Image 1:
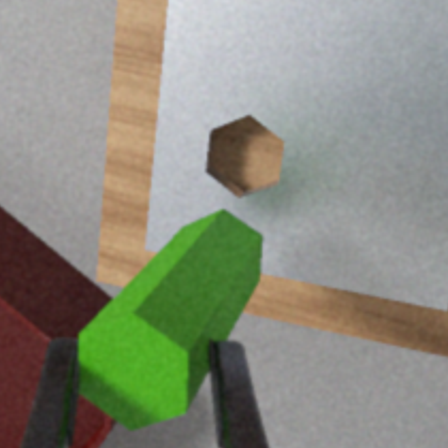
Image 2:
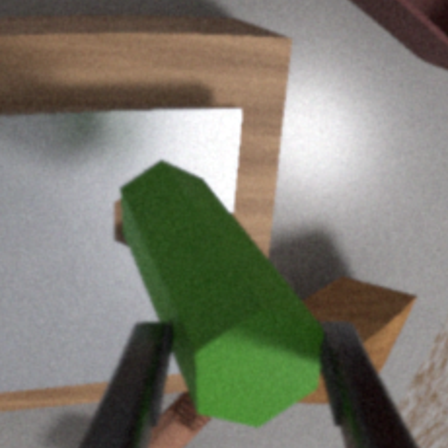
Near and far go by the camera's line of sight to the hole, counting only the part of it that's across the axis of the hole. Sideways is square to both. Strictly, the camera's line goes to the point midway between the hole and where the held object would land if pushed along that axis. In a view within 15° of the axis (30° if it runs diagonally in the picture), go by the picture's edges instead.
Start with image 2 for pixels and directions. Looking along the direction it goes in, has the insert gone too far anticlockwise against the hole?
Yes

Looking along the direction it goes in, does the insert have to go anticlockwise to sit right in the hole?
No

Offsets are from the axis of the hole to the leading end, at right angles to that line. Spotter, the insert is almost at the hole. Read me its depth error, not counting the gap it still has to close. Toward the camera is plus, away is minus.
+17.7 mm
